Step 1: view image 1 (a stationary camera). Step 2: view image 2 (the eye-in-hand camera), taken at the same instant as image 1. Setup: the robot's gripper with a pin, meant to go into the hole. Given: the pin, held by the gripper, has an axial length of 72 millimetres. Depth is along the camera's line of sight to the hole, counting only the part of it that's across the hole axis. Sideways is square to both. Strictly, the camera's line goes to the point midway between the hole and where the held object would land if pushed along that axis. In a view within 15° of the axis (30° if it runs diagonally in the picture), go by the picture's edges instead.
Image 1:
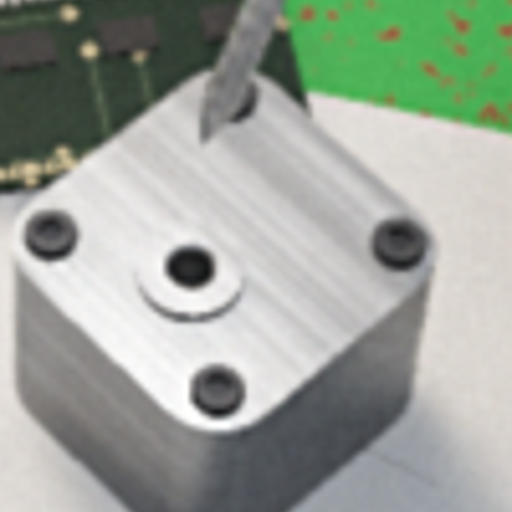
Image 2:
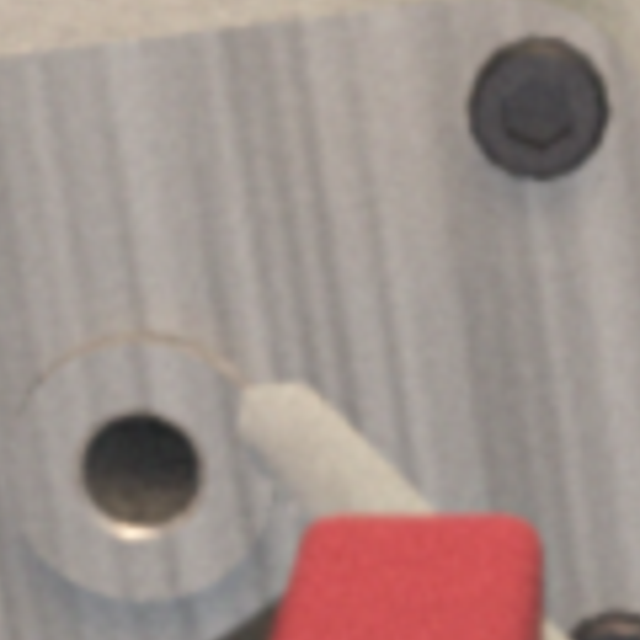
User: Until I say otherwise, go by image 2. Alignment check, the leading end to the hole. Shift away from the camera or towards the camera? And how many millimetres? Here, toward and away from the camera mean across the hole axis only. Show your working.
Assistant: Image 2: leading end at (249, 392), hole at (140, 474)
Image 1: leading end at (202, 143), hole at (190, 267)
Let g be the gap along the axis, d the offset away from image 2's camera, and s the offset to the right in image 2
s ≈ 3.3 mm
In image 2 it looks -5.2 mm out along the axis: 0.32 g + 0.95 d - 0.02 s = -5.2
In image 1 it looks 14.5 mm out along the axis: 0.52 g - 0.81 d + 0.26 s = 14.5
Solving: g = 11.7 mm, d = -9.3 mm
Answer: 9.3 mm away

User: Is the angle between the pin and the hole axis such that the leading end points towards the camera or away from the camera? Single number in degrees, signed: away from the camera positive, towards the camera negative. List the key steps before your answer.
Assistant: Leading end at (249, 392)
10 mm back along its center line: (306, 452)
If it were straight, that would be at (225, 458)
The difference has a component of 30.6 px towards the camera
At about 22.33 px/mm, that's 30.6 / 22.33 = 1.4 mm
Its back end leans asin(1.4 / 10) = 8° that way, so its leading end points away from the camera
Answer: 8
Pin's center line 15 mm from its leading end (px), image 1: (242, 53)
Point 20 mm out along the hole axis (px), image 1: (197, 175)
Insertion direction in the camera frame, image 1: [0.02, 0.55, 0.84]
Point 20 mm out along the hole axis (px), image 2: (82, 611)
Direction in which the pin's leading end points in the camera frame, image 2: [-0.34, -0.23, 0.91]
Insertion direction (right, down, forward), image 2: [0.00, -0.25, 0.97]
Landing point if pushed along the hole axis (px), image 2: (274, 324)
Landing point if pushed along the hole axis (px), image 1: (198, 196)
